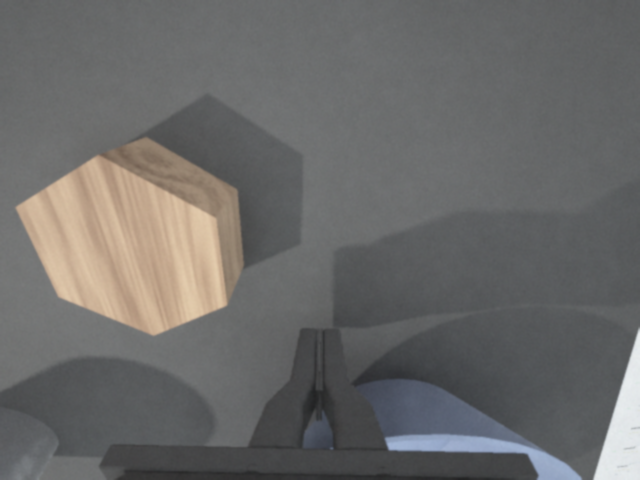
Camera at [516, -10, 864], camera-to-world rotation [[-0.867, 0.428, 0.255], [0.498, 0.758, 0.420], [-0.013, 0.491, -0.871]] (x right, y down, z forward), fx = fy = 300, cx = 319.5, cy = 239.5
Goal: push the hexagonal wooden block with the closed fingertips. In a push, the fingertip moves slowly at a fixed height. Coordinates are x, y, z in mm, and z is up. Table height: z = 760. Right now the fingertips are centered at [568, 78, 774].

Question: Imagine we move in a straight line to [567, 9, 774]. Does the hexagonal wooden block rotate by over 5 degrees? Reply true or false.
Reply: true

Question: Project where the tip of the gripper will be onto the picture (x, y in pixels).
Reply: [216, 216]

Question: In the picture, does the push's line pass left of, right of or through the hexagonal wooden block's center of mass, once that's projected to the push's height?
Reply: Right of it

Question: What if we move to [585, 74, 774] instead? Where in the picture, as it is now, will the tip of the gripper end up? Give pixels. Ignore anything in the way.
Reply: [281, 351]

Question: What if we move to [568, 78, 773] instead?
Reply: [319, 342]

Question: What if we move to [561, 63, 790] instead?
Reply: [313, 348]
